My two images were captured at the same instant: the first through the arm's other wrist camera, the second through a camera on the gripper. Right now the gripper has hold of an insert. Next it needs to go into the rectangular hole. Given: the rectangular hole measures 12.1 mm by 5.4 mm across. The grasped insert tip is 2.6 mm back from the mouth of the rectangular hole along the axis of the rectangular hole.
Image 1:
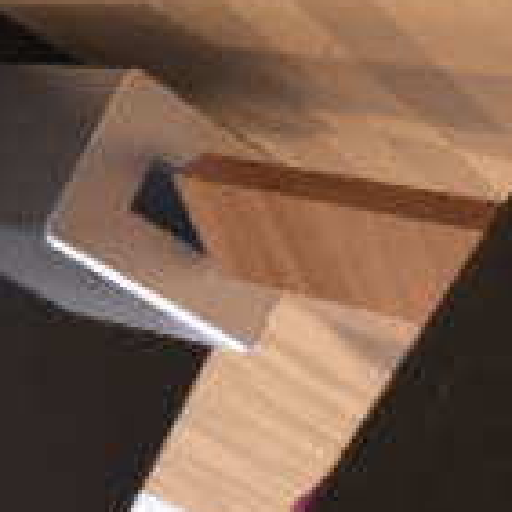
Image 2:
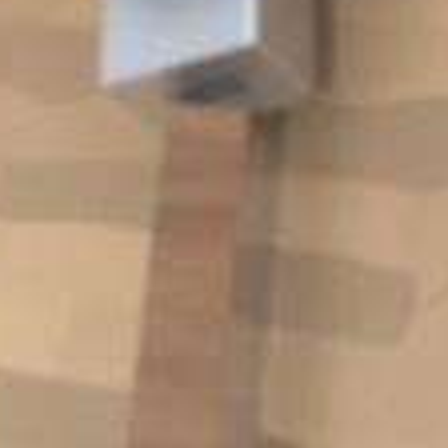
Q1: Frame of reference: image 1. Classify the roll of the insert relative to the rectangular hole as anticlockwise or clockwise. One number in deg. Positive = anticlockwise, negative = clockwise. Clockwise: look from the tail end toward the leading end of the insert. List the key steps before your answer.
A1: Across its leading end, its midline runs from [187, 162] to [233, 263]
Matched to the rectangular hole, that would run from [167, 185] to [253, 241]
So it's rolled about 31° clockwise
Final answer: -31
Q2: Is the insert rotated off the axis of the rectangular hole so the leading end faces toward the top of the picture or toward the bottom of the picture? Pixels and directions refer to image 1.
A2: Up
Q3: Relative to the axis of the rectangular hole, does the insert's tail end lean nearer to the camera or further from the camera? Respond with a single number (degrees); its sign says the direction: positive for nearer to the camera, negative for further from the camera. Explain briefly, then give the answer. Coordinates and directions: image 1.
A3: Leading end at [211, 214]
30 mm back along its center line: [425, 257]
If it were straight, that would be at [401, 240]
The difference has a component of 27.5 px further from the camera
At about 10.43 px/mm, that's 27.5 / 10.43 = 2.6 mm
Its tail end leans asin(2.6 / 30) = 5° that way, so its leading end points nearer to the camera
Final answer: -5
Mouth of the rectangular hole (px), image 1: [194, 214]
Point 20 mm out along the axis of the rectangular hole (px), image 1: [313, 231]
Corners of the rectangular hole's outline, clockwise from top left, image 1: [155, 155], [258, 219], [232, 271], [128, 209]
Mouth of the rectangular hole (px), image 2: [207, 93]
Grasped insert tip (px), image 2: [207, 112]
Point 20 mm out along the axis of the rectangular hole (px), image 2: [204, 232]
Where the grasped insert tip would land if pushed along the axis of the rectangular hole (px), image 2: [208, 94]
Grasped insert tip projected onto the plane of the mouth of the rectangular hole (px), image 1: [196, 211]
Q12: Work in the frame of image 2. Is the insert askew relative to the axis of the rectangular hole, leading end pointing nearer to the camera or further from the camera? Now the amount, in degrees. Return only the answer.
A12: Nearer, 3°
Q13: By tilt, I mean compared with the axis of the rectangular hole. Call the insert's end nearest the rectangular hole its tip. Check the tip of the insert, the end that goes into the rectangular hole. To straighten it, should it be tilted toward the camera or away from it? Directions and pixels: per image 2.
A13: Away from it
